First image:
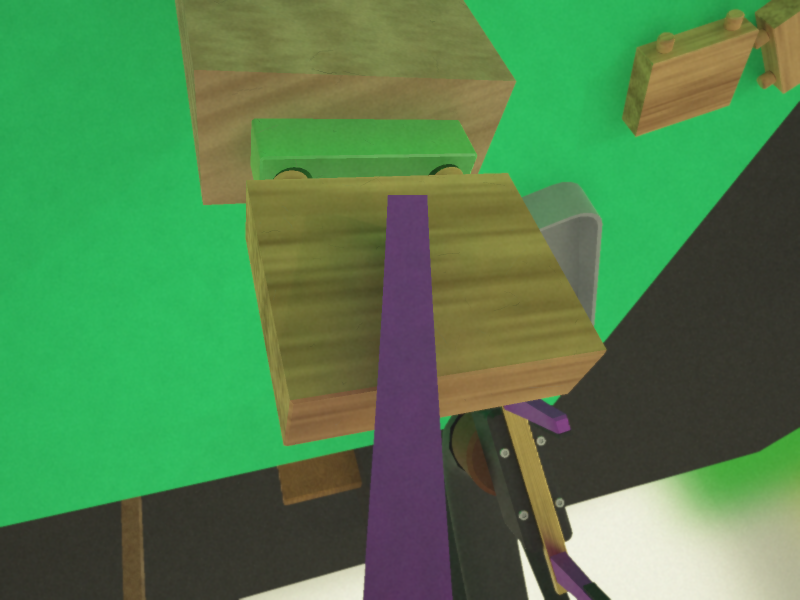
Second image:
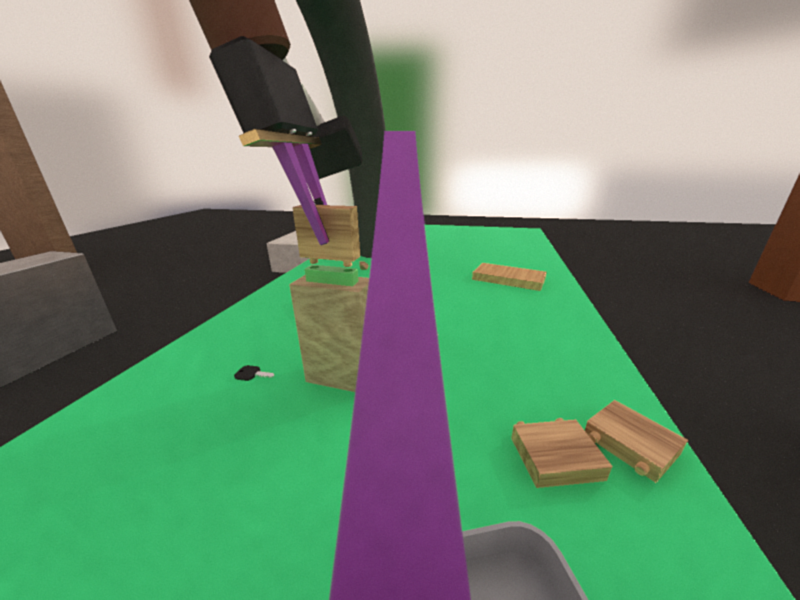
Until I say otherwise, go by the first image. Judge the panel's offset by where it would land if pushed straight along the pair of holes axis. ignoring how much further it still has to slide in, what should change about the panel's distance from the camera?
make it farther
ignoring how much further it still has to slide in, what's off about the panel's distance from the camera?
it's too close
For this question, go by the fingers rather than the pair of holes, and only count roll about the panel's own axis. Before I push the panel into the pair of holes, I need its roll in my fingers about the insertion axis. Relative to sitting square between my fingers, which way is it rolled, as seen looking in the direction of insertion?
Clockwise
